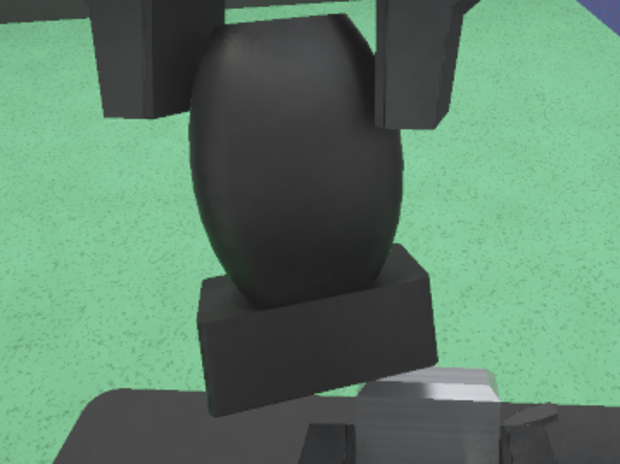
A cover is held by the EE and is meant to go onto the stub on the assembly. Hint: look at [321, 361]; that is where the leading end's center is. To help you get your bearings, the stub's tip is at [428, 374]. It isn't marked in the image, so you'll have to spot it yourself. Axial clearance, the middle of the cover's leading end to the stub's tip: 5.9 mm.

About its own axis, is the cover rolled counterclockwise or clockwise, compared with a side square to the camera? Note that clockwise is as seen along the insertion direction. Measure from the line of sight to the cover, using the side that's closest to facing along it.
Counterclockwise

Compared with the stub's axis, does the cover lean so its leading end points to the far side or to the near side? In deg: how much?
0 degrees

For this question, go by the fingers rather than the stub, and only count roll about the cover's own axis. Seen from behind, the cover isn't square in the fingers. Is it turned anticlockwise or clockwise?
anticlockwise

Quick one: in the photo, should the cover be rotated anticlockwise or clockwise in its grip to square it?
It should be rotated clockwise in its grip.

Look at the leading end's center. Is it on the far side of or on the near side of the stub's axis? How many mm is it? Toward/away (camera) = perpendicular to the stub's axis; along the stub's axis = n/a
7 mm to the near side

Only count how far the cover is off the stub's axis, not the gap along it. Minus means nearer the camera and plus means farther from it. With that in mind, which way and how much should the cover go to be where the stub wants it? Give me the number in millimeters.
+7 mm

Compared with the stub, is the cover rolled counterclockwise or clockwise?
Counterclockwise

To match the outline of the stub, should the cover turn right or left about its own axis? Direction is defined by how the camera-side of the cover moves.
Left

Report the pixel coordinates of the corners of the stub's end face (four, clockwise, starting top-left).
[371, 364], [486, 368], [489, 385], [368, 380]

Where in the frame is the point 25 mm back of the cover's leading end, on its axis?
[301, 203]

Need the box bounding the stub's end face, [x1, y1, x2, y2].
[368, 364, 489, 385]

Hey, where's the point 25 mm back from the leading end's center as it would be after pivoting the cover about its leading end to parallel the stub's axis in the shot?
[322, 202]

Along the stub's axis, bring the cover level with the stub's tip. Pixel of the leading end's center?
[320, 398]
